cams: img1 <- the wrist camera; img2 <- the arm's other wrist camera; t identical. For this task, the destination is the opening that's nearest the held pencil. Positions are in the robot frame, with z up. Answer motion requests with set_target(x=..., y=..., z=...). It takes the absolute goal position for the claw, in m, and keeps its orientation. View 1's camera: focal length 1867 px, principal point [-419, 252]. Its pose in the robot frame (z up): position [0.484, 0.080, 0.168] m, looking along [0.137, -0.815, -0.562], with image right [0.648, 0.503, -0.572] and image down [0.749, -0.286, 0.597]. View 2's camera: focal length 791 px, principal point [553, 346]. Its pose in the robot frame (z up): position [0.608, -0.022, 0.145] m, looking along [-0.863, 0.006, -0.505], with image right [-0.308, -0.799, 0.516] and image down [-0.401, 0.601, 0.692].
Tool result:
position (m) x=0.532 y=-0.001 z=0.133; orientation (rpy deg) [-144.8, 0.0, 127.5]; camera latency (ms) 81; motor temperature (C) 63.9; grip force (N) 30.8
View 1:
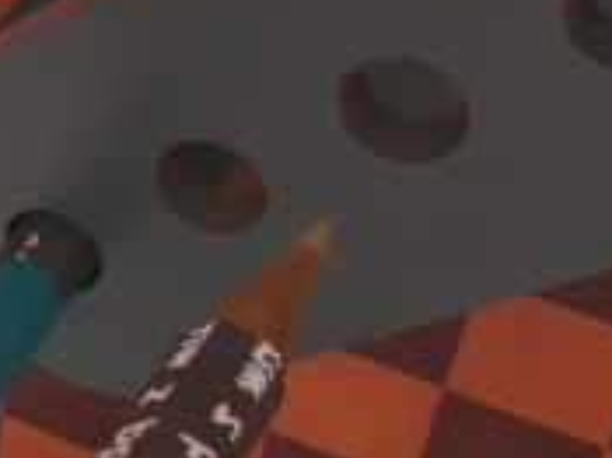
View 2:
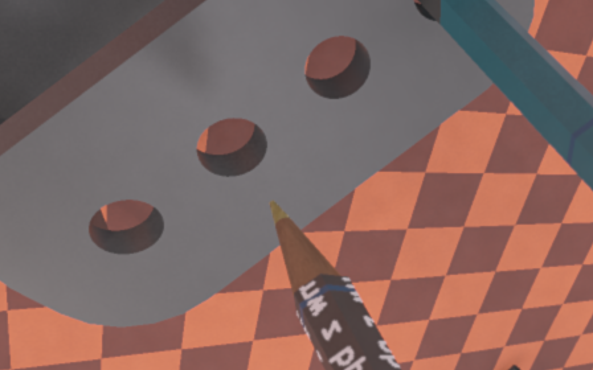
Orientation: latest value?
[-144.8, 0.0, 127.5]
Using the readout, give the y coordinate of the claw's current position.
-0.001 m
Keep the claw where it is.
set_target(x=0.532, y=-0.001, z=0.133)
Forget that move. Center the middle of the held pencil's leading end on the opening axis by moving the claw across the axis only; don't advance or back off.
set_target(x=0.532, y=0.000, z=0.133)
